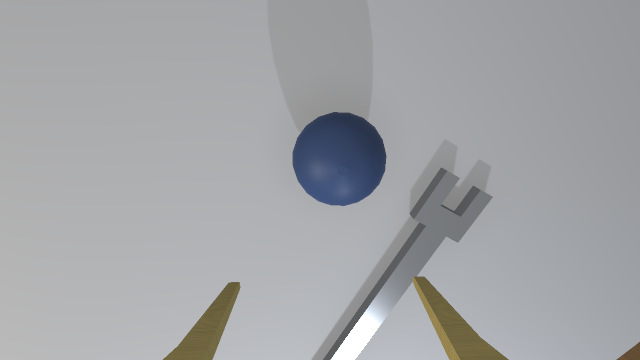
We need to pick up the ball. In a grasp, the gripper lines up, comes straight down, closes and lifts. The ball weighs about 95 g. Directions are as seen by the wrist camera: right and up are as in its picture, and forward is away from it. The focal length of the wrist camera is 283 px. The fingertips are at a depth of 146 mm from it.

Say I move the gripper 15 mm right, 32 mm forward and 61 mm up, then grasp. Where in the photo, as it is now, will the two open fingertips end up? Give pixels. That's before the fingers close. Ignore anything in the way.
(277, 168) and (419, 163)

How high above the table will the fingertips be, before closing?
63 mm

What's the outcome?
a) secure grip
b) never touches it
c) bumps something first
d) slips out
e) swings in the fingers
d

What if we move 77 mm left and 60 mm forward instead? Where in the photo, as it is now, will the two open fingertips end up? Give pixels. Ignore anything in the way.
(157, 253) and (279, 250)
